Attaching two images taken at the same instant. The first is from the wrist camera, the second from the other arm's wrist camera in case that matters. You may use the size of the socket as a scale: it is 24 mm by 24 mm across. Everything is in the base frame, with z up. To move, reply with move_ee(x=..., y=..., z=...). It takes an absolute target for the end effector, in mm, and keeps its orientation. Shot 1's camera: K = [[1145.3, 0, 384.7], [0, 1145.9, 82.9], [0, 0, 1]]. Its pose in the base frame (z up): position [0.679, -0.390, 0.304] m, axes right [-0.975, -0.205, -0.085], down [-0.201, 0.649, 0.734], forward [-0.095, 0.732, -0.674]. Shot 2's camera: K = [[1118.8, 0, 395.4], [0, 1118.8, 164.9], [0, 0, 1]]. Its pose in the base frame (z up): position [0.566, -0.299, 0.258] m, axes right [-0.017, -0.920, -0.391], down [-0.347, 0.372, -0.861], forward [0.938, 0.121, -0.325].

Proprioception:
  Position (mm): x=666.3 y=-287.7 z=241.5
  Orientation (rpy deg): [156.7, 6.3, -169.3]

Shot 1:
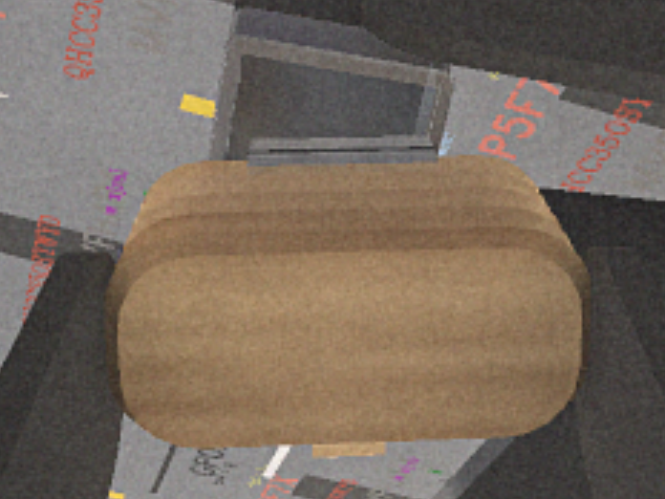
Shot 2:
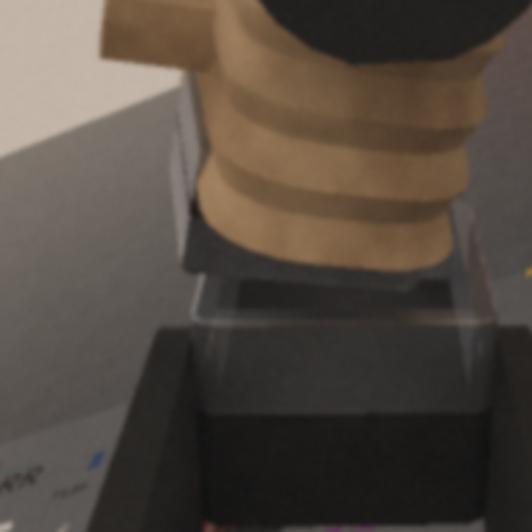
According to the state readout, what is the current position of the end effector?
x=666.3 y=-287.7 z=241.5
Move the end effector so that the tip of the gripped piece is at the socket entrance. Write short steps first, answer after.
Now at x=666.3 y=-287.7 z=241.5
Move by x=3.7 y=-3.8 z=-6.0
x: 666.3 + 3.7 = 670.0
y: -287.7 - 3.8 = -291.5
z: 241.5 - 6.0 = 235.5
Answer: move_ee(x=670.0, y=-291.5, z=235.5)
